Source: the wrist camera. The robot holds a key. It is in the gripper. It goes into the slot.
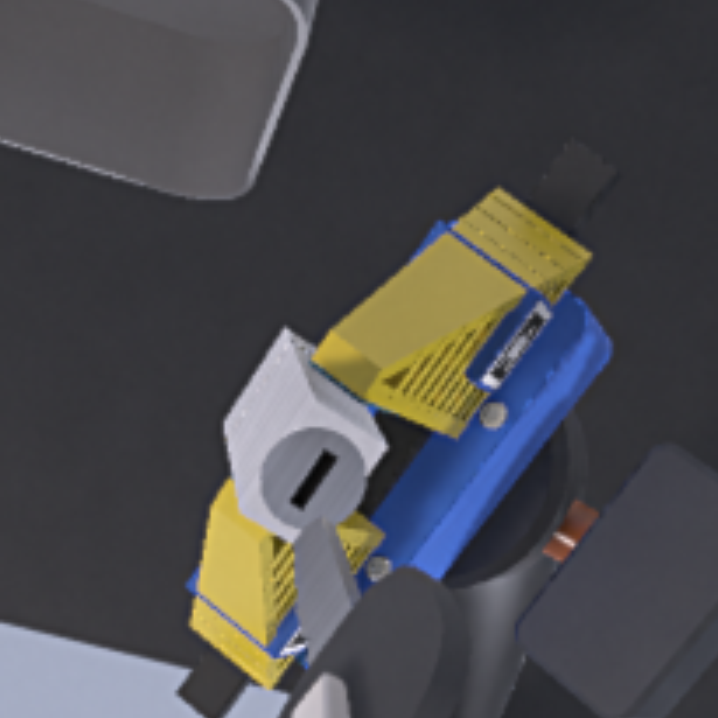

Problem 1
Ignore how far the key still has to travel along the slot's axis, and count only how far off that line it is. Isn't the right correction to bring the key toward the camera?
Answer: Yes
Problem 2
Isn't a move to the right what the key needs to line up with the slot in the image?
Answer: Yes
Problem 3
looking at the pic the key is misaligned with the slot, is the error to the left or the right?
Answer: to the left
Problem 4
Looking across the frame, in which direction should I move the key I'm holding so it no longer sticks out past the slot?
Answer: To the right.
